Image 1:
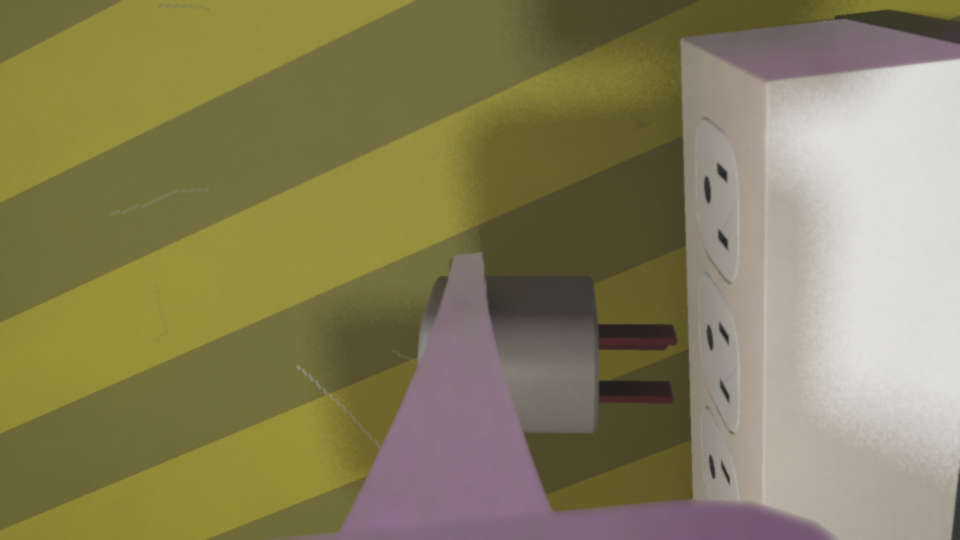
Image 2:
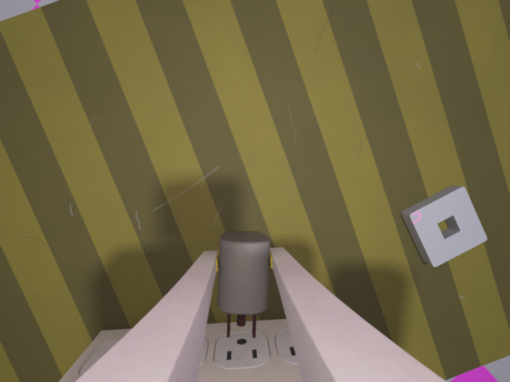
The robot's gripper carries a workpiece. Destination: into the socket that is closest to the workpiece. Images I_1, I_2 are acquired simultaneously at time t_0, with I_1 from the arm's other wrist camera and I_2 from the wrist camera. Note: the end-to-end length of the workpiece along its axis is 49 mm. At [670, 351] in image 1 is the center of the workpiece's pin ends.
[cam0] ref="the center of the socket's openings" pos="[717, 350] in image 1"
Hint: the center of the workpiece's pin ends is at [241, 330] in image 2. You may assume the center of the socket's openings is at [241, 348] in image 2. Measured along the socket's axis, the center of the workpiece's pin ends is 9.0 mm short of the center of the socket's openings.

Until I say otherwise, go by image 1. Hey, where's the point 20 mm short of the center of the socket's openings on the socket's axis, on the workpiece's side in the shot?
[617, 360]
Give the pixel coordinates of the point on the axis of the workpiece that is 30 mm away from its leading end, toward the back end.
[522, 350]
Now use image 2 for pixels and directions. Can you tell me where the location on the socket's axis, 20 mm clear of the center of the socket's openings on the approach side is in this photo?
[240, 311]
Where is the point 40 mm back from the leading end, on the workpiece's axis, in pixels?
[244, 253]
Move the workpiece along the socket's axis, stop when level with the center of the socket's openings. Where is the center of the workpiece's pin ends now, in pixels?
[241, 346]
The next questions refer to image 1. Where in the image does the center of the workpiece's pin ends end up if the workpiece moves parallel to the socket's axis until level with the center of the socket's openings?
[715, 347]
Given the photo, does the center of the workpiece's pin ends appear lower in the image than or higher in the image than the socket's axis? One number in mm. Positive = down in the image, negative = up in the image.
-0.7
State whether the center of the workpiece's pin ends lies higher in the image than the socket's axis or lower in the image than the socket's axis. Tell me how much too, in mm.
higher, 0.7 mm
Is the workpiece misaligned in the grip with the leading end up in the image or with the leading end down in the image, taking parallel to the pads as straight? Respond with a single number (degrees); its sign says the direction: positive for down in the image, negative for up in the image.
+5
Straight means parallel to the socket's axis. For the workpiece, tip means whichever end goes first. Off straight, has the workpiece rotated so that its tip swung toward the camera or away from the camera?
Toward the camera
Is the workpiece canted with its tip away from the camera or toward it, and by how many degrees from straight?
Tip toward the camera, 2°
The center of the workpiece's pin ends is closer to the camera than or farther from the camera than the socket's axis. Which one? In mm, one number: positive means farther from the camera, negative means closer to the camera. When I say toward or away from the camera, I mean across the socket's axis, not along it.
+1.2
